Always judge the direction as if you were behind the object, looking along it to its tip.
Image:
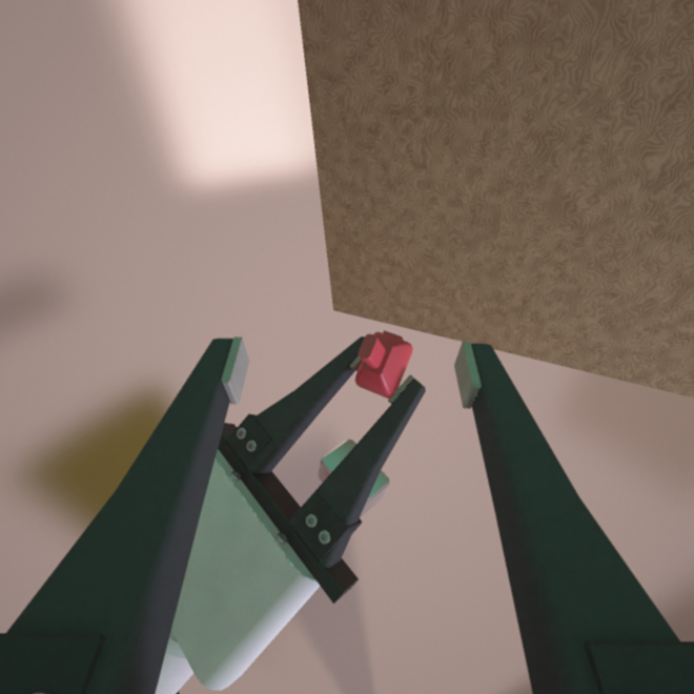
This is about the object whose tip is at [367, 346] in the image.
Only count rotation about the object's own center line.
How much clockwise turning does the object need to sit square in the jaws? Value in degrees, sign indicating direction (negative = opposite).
-19.8
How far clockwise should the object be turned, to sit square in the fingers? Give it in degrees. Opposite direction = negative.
-19.8
